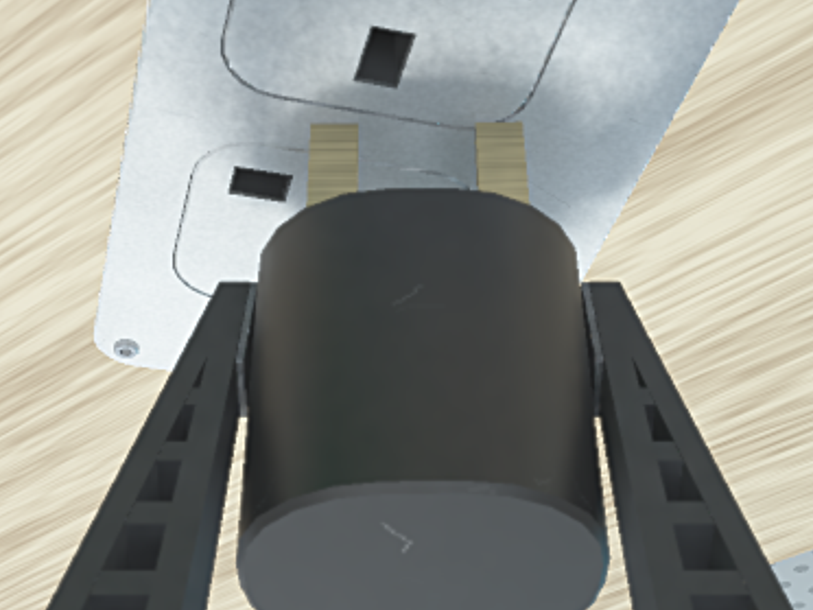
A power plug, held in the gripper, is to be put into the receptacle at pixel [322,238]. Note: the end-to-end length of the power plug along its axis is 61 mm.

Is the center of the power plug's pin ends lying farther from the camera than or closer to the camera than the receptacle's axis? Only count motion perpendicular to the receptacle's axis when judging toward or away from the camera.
closer
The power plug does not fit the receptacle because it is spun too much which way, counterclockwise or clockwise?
counterclockwise
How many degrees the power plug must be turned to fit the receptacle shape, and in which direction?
15.0° clockwise
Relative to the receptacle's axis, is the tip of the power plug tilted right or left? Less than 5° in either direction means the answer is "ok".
ok
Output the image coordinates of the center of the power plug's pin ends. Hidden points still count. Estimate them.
(416, 178)
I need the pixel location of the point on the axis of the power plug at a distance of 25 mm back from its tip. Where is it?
(419, 322)
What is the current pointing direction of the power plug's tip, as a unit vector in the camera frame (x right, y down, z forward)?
[-0.01, -0.74, 0.67]
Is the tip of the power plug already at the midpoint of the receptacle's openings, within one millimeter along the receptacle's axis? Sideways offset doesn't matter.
yes
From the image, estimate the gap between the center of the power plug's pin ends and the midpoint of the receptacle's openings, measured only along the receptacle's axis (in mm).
0.3
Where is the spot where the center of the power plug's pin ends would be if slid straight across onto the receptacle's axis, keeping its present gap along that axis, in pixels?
(322, 240)
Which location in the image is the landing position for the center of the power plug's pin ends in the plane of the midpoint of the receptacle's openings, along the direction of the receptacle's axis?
(416, 176)
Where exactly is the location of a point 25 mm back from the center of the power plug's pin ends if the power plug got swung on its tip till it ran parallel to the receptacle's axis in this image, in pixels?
(420, 323)
